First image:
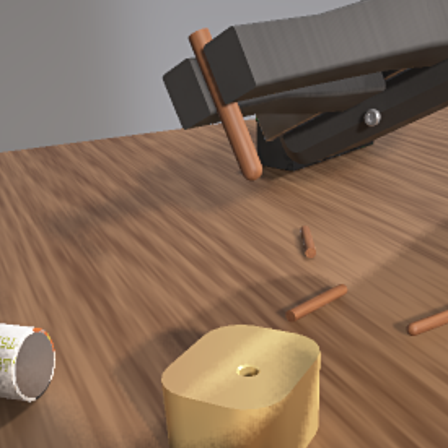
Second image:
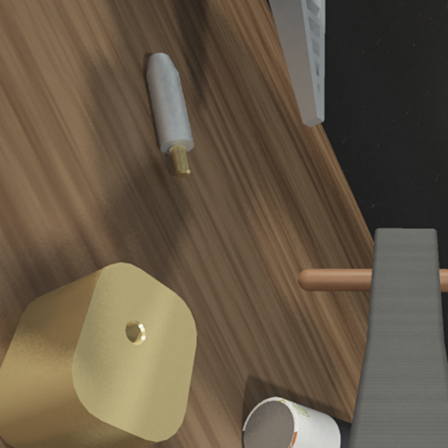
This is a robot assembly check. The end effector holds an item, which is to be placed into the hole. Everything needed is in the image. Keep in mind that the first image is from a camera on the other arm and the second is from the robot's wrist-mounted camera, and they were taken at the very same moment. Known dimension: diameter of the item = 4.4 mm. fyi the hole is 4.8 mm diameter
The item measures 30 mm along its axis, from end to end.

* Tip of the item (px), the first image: (255, 179)
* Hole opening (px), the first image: (248, 370)
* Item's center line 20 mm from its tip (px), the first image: (218, 85)
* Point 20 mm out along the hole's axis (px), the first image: (245, 292)
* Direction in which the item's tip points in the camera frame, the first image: [0.38, 0.90, 0.19]
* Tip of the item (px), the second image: (298, 279)
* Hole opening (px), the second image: (135, 332)
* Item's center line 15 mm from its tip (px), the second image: (374, 280)
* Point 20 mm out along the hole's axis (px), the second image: (207, 303)
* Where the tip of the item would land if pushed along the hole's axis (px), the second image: (127, 347)
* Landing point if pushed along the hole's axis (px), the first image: (261, 362)
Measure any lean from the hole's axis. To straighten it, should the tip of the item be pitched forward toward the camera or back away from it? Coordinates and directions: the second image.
The tip should be pitched back away from the camera.
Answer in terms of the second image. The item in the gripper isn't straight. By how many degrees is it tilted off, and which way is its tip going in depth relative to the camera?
15°, tip toward the camera
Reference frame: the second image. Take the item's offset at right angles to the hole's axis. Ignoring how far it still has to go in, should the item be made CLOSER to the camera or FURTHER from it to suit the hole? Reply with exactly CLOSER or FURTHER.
FURTHER
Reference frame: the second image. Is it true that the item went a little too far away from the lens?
No
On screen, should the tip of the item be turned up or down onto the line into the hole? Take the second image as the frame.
down
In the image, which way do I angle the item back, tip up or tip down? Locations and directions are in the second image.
Tip down
